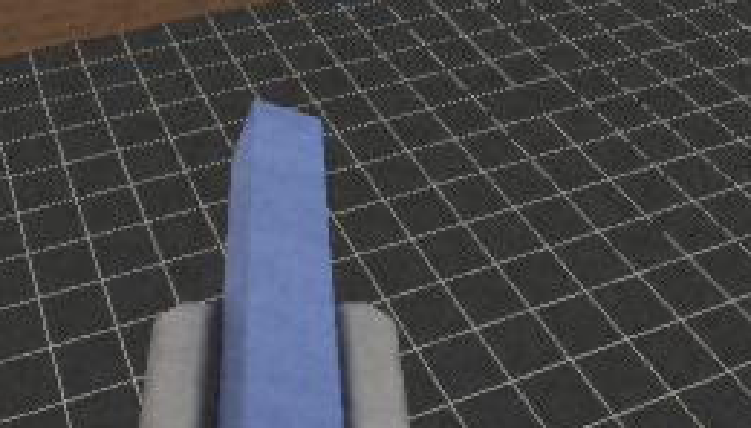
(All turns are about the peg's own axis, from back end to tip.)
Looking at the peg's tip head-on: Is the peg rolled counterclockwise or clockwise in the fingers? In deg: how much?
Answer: Counterclockwise, 19 degrees

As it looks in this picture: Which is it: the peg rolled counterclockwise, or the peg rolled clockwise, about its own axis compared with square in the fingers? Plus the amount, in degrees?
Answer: Clockwise, 19 degrees

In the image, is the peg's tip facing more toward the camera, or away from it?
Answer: Away

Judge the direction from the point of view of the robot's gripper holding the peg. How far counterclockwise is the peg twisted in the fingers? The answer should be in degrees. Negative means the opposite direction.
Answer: -19
